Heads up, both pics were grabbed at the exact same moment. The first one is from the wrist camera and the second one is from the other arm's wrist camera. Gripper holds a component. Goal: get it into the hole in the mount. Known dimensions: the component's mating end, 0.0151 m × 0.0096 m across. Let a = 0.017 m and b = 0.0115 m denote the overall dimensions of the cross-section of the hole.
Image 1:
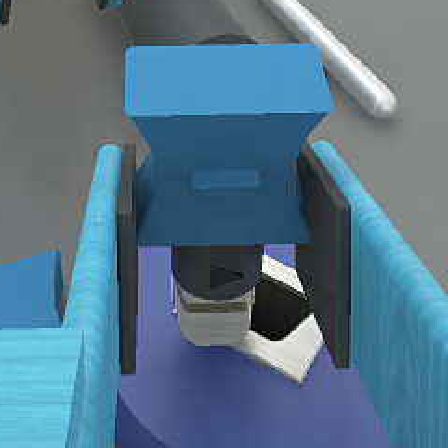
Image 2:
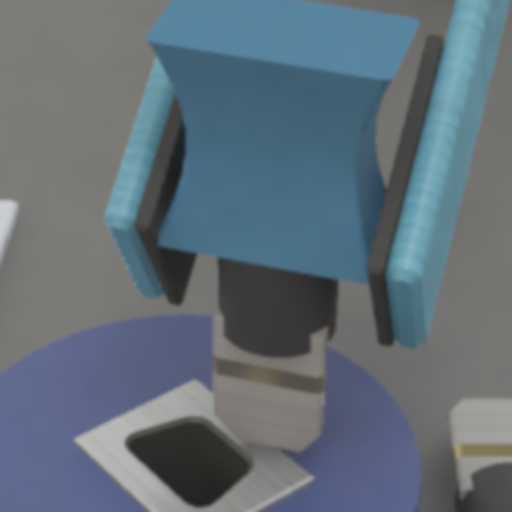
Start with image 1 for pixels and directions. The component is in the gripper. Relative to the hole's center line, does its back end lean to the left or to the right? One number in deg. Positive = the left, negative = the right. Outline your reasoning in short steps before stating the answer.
Lower end at (213, 330)
50 mm back along its center line: (222, 132)
If it were straight, that would be at (222, 132)
The difference has a component of 0.0 px to the right
At about 6.75 px/mm, that's 0.0 / 6.75 = 0.0 mm
Its back end leans asin(0.0 / 50) = 0° that way
Answer: 0

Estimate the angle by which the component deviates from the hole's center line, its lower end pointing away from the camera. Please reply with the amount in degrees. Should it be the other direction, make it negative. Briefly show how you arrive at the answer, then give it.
Lower end at (213, 330)
50 mm back along its center line: (222, 132)
If it were straight, that would be at (222, 132)
The difference has a component of 0.0 px nearer to the camera
At about 4.71 px/mm, that's 0.0 / 4.71 = 0.0 mm
Its back end leans asin(0.0 / 50) = 0° that way
Answer: 0

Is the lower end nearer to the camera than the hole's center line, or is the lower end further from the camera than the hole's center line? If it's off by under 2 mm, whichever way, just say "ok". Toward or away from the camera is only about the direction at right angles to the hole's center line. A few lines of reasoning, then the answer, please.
Image 1: lower end at (213, 330), hole at (261, 302)
Image 2: lower end at (274, 431), hole at (193, 456)
Let g be the gap along the axis, d the offset away from image 1's camera, and s the offset to the right in image 1
s ≈ -8.5 mm
In image 1 it looks -5.9 mm out along the axis: 0.58 g + 0.81 d + 0.03 s = -5.9
In image 2 it looks 3.3 mm out along the axis: 0.73 g - 0.6 d + 0.32 s = 3.3
Solving: g = 1.6 mm, d = -8.1 mm
Answer: nearer

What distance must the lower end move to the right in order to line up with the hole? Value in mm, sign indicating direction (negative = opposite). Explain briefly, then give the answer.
Lower end at (213, 330), hole at (261, 302)
Gap along the axis ≈ 1.6 mm
Pushed straight in, it lands at (213, 335)
Its miss has a component of 45.9 px to the left
Scale that way ≈ 5.4 px/mm
Offset = 45.9 / 5.4 = 8.5 mm
Answer: 8.5

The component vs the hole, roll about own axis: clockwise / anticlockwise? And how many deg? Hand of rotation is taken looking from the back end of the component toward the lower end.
34° anticlockwise

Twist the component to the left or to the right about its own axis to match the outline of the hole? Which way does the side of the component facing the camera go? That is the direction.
left

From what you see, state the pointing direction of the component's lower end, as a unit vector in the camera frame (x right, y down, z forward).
[0.00, 0.81, 0.58]

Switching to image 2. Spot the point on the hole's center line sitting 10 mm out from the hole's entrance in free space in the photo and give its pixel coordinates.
(191, 401)

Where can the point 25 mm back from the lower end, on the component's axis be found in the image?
(278, 284)

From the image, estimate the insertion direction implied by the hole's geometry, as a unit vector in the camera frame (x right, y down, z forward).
[-0.03, 0.75, 0.67]

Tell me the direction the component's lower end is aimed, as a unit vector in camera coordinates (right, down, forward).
[-0.03, 0.75, 0.67]

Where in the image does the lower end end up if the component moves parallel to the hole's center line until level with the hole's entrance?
(274, 439)
